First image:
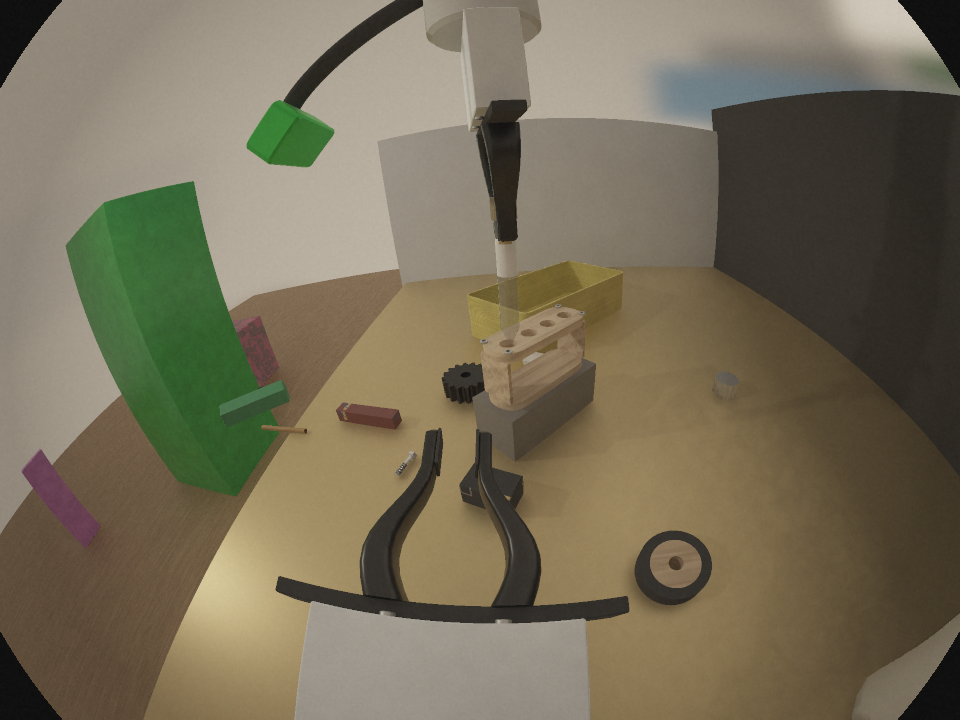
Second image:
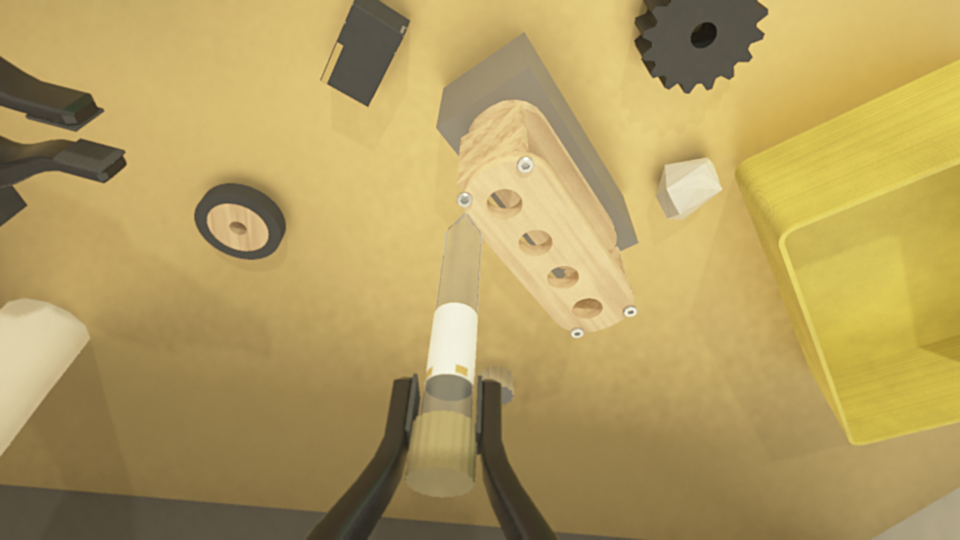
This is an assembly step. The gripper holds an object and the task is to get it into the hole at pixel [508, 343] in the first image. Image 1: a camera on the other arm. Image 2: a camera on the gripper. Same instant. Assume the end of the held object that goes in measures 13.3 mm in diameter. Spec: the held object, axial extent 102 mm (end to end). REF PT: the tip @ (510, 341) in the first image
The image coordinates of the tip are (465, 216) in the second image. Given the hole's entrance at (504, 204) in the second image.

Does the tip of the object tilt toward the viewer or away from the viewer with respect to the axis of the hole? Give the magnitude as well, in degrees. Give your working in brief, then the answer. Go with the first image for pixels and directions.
If it were straight, the object would be seen about 63° from end-on
It's seen about 62° from end-on
Its tail end leans 63 - 62 = 1° toward the viewer, so its tip points away from the viewer
Answer: Away, 1°
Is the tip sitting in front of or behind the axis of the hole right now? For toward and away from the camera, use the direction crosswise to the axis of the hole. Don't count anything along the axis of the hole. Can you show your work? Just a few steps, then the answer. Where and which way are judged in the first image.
The first image: tip at (510, 341), hole at (508, 343)
The second image: tip at (465, 216), hole at (504, 204)
Let g be the gap along the axis, d the offset away from the first image's camera, and s the offset to the right in the first image
s ≈ 1.8 mm
In the first image it looks 0.9 mm out along the axis: 0.89 g + 0.46 d = 0.9
In the second image it looks -14.8 mm across the axis (right is positive): 0.98 d - 0.17 s = -14.8
Solving: g = 8.7 mm, d = -14.8 mm
Answer: In front
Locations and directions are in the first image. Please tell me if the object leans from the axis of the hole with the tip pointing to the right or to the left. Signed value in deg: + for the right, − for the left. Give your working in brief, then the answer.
Tip at (510, 341)
50 mm back along its center line: (507, 275)
If it were straight, that would be at (504, 275)
The difference has a component of 2.5 px to the right
At about 1.51 px/mm, that's 2.5 / 1.51 = 1.7 mm
Its tail end leans asin(1.7 / 50) = 2° that way, so its tip points to the left
Answer: -2
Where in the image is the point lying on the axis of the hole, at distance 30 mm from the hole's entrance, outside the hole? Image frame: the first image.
(505, 307)
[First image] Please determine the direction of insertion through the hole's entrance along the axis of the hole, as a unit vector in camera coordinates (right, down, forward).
[0.11, 0.86, 0.49]
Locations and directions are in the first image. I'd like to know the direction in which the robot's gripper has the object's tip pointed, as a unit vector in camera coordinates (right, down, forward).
[0.08, 0.86, 0.51]
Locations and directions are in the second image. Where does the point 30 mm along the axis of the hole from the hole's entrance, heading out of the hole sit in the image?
(505, 253)
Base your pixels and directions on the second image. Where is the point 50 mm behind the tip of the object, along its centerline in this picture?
(455, 316)
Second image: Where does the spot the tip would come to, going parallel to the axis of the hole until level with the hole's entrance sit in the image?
(466, 203)
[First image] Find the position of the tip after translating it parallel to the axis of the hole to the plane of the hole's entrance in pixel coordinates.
(511, 352)
